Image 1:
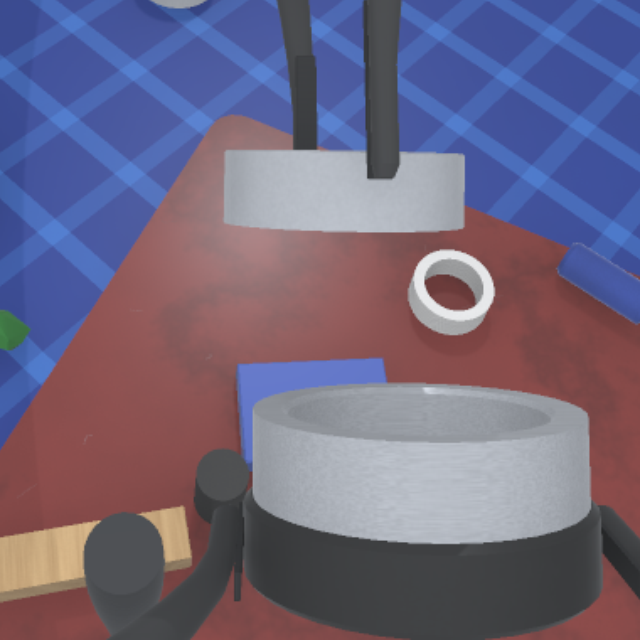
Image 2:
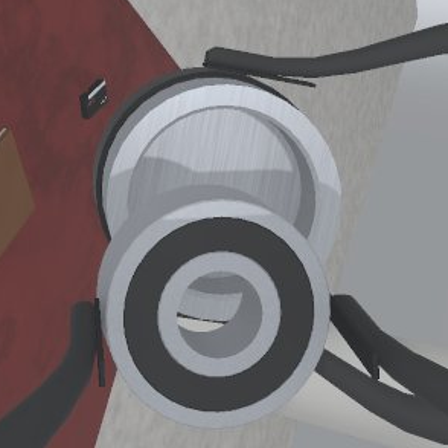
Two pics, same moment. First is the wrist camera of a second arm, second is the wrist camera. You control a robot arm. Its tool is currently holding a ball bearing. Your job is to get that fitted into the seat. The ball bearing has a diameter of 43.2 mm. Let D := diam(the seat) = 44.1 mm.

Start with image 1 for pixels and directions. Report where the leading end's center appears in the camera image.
[342, 223]

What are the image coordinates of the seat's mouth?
[416, 408]

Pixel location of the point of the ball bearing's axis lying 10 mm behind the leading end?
[343, 168]

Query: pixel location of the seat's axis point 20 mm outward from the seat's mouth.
[415, 289]

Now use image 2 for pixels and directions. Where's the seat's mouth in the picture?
[224, 203]

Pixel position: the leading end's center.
[202, 291]

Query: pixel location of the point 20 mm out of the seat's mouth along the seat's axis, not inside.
[243, 226]

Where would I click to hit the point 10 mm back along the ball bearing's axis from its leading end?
[215, 309]

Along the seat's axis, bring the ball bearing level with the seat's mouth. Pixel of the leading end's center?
[178, 245]

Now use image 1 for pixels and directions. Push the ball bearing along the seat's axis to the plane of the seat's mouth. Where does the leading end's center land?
[343, 399]

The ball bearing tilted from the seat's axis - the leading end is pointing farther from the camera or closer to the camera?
farther

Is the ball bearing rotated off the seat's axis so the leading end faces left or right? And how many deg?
left, 1 degree

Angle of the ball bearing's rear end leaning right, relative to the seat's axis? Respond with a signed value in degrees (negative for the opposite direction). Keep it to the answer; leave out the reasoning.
+1

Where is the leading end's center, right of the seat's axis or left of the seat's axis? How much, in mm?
left, 12.6 mm

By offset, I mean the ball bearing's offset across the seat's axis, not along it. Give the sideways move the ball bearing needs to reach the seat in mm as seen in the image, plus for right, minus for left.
+12.6 mm

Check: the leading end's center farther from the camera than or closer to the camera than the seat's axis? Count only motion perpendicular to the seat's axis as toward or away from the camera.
farther

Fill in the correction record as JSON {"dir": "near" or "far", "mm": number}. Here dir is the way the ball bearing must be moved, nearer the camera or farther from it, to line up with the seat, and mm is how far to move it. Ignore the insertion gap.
{"dir": "near", "mm": 7.5}
